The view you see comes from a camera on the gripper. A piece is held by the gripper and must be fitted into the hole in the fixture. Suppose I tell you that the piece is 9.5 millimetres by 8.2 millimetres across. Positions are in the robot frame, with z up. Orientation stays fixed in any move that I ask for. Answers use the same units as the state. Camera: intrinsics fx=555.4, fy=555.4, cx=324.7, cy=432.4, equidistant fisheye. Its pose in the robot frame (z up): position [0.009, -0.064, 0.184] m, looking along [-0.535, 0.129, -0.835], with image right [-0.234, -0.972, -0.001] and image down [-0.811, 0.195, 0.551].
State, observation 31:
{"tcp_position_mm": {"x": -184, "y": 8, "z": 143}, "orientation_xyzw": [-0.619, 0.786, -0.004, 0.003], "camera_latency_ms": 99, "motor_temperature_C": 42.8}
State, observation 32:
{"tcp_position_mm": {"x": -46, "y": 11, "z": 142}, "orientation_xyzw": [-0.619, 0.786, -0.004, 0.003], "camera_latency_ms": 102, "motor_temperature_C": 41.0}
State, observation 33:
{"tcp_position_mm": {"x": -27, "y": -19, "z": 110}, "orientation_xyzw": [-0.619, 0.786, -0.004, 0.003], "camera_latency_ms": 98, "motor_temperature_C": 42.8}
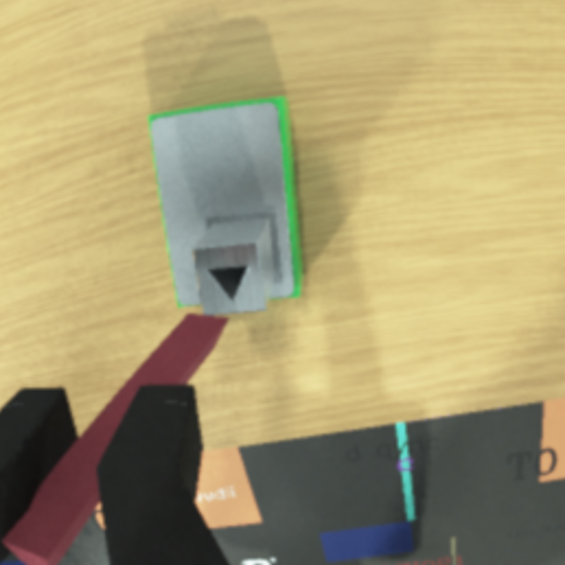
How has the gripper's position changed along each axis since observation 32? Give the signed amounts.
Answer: {"x": 19, "y": -30, "z": -32}
